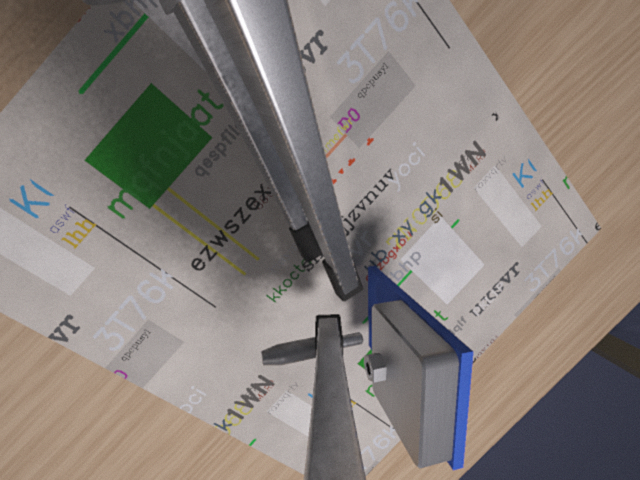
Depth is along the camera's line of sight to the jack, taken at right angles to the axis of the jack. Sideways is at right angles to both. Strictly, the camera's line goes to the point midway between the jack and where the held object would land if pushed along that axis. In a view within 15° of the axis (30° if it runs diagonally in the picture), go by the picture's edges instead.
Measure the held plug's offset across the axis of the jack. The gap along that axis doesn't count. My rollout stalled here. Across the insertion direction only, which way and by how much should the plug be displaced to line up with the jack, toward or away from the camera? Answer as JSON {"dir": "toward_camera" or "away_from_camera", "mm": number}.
{"dir": "away_from_camera", "mm": 7.7}
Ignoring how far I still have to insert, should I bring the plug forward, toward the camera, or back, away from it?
I should bring it back.
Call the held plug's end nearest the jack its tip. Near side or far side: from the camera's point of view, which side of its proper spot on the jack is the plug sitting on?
Near side
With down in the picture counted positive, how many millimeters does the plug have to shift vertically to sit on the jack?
13.6 mm
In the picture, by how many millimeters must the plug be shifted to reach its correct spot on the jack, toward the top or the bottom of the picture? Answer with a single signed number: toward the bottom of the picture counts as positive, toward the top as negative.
+13.6 mm
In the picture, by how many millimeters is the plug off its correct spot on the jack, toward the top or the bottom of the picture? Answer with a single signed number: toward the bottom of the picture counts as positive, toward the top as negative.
-13.6 mm
